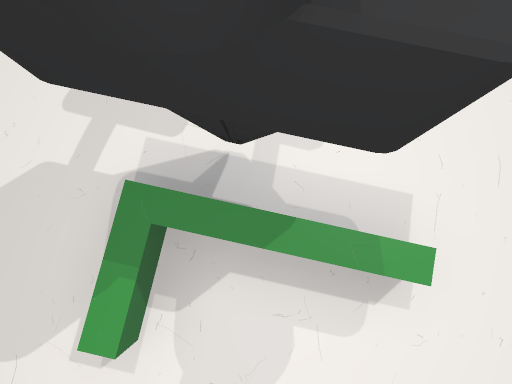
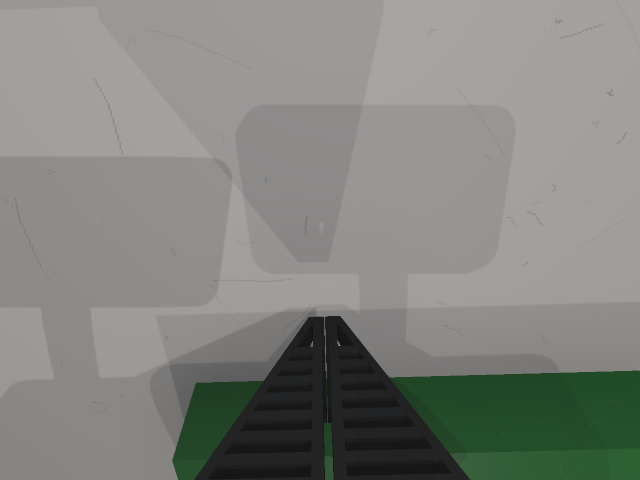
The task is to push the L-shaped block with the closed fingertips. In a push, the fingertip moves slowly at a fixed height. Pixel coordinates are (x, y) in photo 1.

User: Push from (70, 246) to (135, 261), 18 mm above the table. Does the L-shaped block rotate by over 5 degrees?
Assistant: No
